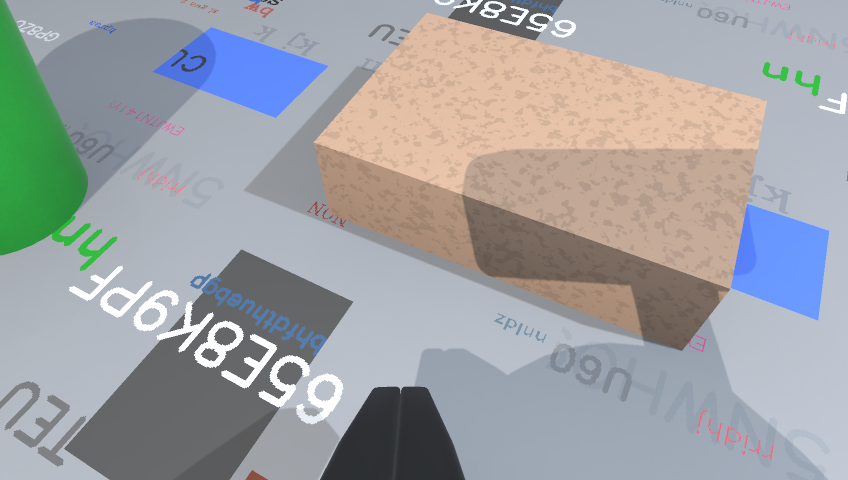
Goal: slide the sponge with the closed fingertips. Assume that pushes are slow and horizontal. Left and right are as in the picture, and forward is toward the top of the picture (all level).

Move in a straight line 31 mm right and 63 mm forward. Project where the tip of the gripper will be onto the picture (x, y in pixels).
[523, 167]

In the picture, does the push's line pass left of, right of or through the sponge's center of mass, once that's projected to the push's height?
Through it

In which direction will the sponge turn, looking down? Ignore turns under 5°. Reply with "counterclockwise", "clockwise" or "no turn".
no turn
